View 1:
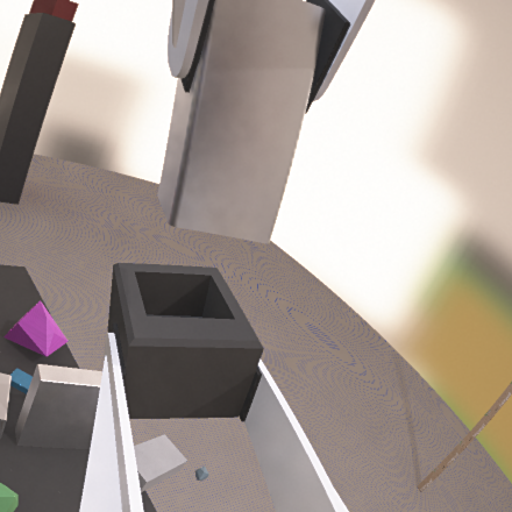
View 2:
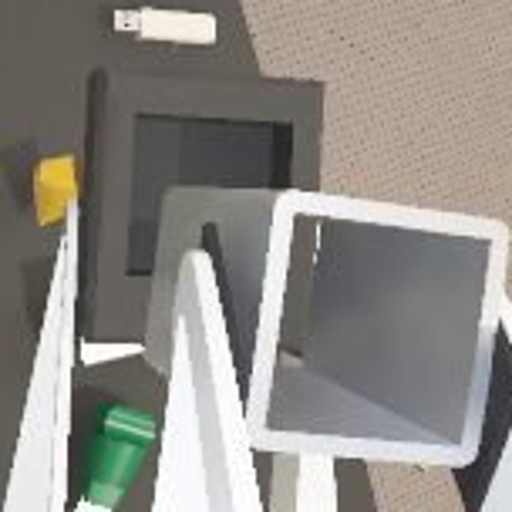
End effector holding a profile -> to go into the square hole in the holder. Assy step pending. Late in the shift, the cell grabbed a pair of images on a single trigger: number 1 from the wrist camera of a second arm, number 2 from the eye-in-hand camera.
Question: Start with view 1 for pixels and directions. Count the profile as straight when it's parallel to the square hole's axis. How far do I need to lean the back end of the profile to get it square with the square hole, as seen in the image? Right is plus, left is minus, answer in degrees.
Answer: -4°

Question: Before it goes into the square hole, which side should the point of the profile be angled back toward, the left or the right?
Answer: It should be angled back toward the right.

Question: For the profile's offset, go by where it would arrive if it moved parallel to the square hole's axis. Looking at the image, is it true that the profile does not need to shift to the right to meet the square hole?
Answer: Yes

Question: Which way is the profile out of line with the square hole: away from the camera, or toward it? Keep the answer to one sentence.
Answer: It is out of line toward the camera.

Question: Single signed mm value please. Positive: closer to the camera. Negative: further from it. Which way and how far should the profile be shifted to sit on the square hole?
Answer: -13

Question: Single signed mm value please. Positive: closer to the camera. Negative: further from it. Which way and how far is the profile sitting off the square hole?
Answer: 13
